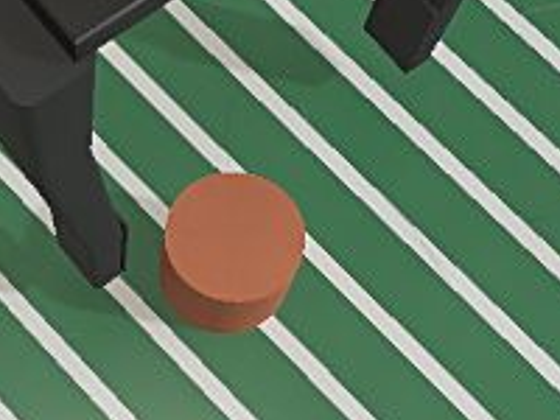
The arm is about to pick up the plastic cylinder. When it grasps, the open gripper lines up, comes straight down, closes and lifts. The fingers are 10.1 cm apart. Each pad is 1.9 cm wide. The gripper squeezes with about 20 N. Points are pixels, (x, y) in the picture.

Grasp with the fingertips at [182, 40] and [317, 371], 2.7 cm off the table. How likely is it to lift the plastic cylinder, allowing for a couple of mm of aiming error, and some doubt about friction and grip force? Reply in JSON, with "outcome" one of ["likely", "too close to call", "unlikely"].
{"outcome": "unlikely"}
